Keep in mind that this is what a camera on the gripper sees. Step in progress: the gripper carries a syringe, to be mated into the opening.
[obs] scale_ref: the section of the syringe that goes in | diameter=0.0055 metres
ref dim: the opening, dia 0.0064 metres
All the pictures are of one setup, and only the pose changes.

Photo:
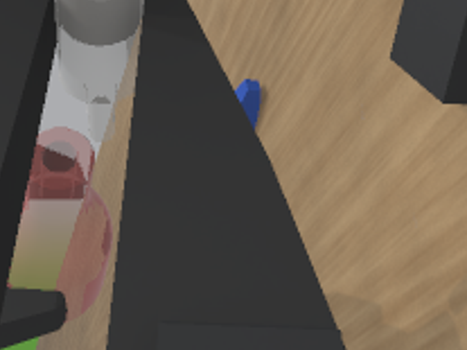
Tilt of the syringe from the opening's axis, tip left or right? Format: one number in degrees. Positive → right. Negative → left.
5.5

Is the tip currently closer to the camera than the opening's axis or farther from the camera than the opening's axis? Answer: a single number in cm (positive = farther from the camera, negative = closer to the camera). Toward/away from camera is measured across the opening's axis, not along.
0.5
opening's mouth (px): (59, 156)
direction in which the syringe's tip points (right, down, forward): [-0.09, 0.76, 0.65]

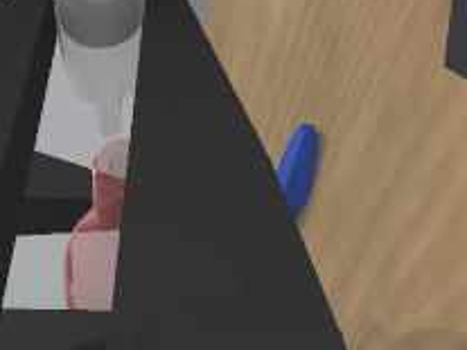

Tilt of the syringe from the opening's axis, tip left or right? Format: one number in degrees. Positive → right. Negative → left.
2.5

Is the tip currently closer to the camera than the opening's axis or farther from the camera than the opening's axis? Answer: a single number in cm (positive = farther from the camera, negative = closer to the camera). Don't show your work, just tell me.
0.7
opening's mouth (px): (127, 164)
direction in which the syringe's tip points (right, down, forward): [-0.05, 0.73, 0.68]

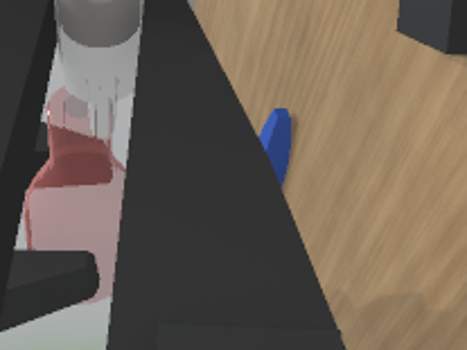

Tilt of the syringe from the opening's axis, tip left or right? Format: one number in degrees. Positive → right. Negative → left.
0.8

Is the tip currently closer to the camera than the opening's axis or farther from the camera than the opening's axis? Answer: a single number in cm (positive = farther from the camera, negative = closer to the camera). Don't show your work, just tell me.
-0.6
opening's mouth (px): (79, 105)
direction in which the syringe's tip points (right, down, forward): [-0.09, 0.73, 0.68]
